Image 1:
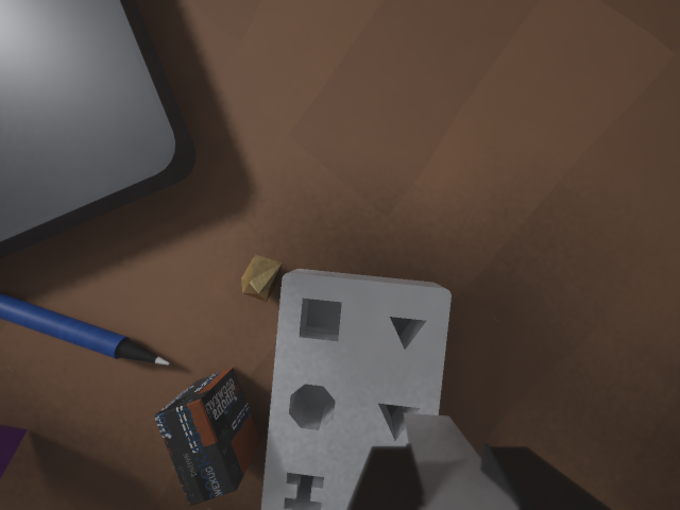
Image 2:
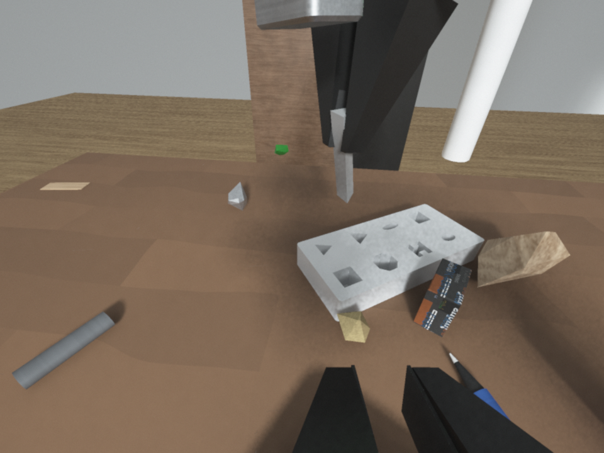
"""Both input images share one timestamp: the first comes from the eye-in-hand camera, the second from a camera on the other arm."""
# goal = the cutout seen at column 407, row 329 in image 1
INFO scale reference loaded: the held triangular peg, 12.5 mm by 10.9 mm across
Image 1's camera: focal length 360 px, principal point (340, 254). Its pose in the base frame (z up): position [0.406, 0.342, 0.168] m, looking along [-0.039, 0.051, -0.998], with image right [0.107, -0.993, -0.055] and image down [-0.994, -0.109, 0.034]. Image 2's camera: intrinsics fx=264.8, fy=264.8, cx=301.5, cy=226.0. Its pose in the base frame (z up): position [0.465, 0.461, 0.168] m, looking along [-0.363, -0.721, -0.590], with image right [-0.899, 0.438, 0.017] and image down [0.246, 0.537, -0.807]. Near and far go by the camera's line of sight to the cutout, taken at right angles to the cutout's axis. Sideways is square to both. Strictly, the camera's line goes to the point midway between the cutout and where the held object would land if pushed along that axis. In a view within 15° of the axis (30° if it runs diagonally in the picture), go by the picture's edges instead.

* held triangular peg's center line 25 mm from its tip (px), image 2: (344, 170)
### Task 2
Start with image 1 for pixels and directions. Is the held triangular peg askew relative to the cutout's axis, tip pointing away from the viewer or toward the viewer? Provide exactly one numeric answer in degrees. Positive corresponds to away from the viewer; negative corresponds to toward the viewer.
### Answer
15
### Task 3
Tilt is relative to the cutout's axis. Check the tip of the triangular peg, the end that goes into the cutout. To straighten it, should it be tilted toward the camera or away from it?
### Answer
Toward the camera
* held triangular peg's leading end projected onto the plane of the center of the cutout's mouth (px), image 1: (405, 371)
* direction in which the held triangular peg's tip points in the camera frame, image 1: [0.13, 0.22, 0.97]
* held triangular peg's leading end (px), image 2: (345, 196)
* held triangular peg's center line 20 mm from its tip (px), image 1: (434, 449)
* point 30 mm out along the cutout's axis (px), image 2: (326, 218)
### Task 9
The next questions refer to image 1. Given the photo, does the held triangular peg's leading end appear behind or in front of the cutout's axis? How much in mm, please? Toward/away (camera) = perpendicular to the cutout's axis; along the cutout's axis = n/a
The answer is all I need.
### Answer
16 mm behind
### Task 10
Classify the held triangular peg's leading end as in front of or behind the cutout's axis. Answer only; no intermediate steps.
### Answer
behind
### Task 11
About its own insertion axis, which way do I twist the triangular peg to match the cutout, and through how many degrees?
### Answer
Clockwise, through 5 degrees.
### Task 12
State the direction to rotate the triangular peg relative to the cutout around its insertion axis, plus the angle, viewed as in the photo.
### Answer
clockwise, 5°
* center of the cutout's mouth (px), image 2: (323, 248)
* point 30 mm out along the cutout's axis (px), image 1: (419, 351)
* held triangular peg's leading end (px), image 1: (426, 428)
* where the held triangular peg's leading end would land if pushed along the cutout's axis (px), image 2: (339, 242)
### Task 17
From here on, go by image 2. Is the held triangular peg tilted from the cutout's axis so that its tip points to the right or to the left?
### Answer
right
